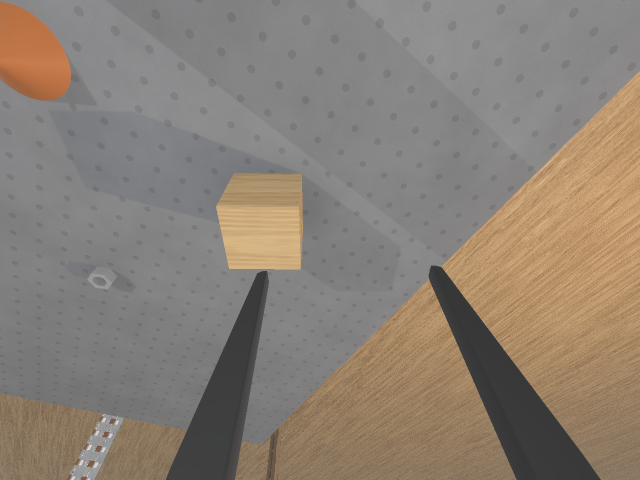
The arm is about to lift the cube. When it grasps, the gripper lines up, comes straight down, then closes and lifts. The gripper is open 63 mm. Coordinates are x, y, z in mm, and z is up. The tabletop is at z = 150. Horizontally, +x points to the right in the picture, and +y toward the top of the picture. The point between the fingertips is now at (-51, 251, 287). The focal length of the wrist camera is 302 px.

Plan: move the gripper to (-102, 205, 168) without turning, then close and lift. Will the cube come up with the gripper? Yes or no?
Yes

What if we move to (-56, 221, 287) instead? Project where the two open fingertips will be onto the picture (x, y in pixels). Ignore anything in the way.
(264, 325) and (405, 321)

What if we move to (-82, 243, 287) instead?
(194, 290) and (350, 286)

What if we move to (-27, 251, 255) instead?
(326, 230) and (459, 226)

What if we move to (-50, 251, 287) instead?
(270, 276) and (432, 271)

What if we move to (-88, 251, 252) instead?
(200, 227) and (331, 223)

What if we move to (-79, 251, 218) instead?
(234, 194) and (343, 191)

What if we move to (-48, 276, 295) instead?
(267, 235) and (464, 228)

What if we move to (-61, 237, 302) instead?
(242, 331) and (408, 326)
